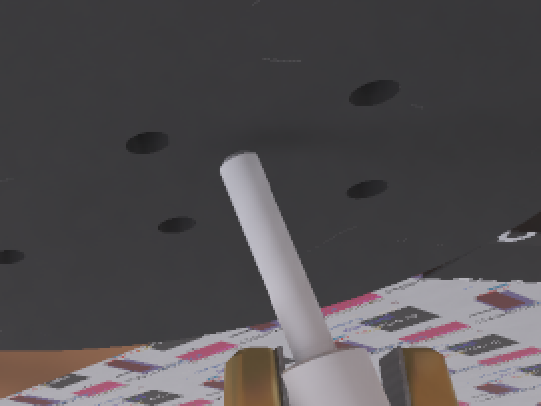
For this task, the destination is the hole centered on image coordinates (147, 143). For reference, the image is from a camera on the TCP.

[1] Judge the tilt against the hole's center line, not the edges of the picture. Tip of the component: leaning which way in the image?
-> Left

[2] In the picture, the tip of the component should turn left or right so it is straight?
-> right

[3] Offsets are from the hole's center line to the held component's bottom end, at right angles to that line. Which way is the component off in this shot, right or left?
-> It's off to the right.

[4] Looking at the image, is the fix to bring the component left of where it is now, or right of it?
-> The fix is to bring it left.

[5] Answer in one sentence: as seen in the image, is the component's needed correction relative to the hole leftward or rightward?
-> Its needed correction is leftward.
